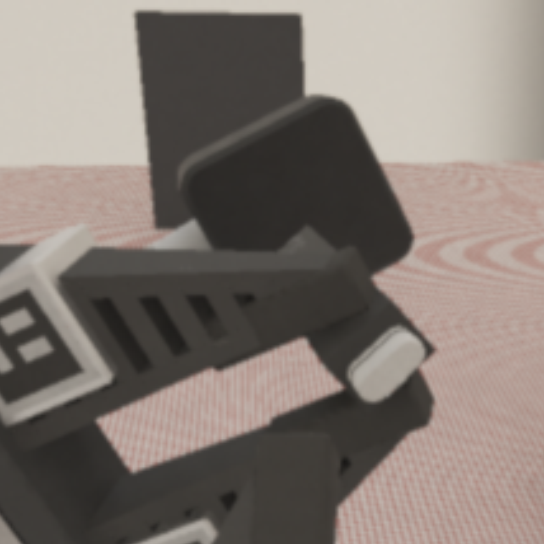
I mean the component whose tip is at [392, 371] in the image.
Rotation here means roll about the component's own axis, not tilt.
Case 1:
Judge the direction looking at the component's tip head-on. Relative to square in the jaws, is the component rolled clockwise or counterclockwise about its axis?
counterclockwise

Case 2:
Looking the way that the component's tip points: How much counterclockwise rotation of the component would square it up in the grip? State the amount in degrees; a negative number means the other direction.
14

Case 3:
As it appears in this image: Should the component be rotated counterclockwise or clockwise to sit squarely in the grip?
clockwise

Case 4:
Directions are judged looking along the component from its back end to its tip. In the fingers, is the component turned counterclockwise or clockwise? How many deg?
14 deg clockwise
